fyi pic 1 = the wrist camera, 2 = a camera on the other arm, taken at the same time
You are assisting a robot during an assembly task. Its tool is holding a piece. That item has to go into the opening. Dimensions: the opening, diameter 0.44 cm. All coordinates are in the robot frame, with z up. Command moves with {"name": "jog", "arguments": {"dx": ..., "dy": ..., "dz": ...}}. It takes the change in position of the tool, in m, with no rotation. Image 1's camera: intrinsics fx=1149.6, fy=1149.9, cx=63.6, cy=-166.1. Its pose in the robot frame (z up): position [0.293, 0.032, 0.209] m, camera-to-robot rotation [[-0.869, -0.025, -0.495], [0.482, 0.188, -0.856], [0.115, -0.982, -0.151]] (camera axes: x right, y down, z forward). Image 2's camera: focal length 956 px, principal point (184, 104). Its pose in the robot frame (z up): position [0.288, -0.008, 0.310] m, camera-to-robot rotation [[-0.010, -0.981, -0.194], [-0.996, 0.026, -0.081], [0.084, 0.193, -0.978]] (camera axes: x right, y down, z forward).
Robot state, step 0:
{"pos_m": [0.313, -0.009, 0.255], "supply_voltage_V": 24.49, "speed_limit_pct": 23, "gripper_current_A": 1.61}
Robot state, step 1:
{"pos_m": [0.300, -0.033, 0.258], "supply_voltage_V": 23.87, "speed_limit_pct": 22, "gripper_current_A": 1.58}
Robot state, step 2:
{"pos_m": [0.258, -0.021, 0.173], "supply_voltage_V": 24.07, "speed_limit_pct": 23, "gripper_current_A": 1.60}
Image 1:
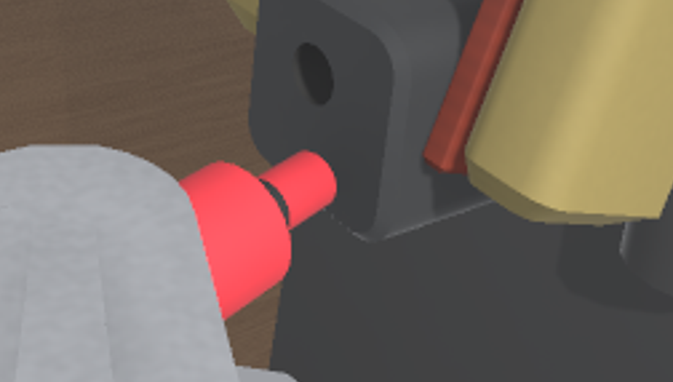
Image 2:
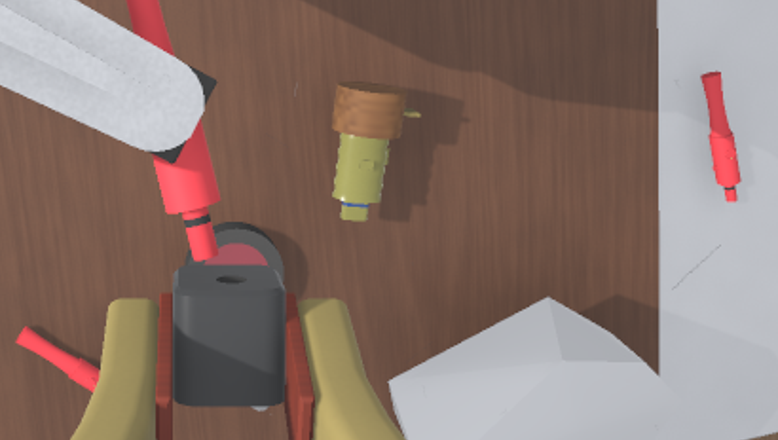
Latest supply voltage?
24.07 V
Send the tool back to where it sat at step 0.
{"name": "jog", "arguments": {"dx": 0.055, "dy": 0.012, "dz": 0.082}}
